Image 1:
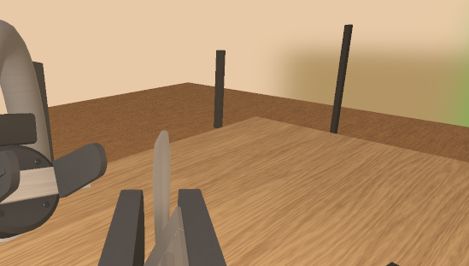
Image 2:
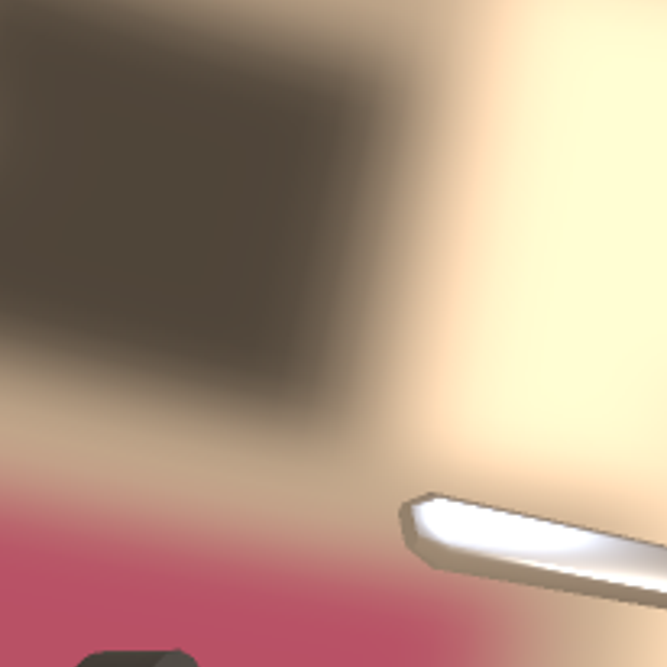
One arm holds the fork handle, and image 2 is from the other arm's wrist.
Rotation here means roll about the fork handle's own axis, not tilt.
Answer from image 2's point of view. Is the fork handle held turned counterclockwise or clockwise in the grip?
Counterclockwise
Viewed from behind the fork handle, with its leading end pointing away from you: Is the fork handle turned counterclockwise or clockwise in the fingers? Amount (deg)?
Clockwise, 28°
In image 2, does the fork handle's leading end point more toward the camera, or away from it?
Toward
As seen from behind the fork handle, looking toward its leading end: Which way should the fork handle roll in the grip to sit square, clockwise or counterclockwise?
Counterclockwise
